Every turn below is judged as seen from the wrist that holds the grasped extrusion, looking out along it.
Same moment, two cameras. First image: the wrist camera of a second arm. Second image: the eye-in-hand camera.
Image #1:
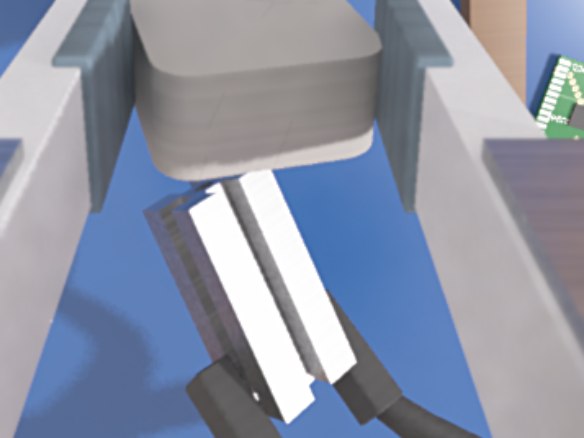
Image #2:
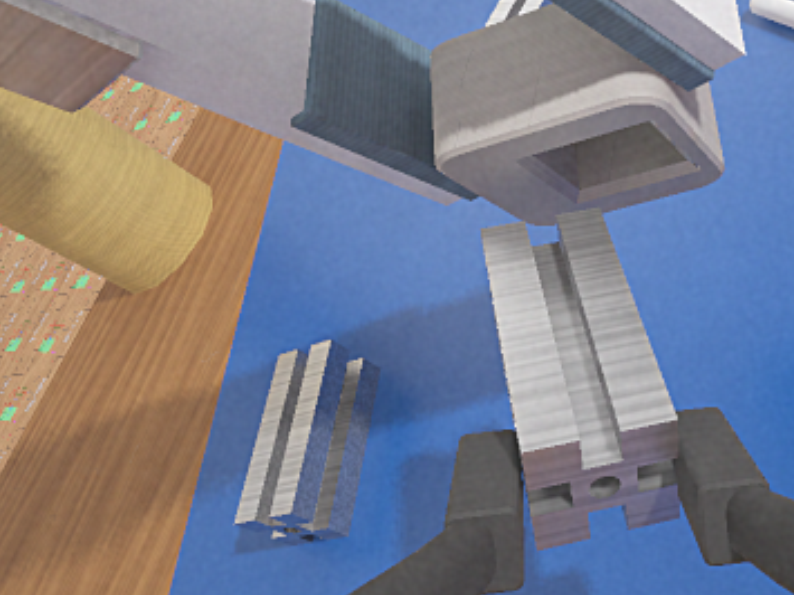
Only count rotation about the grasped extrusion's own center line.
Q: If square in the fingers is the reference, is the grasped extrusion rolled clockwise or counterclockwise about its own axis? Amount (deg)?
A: Counterclockwise, 2 degrees
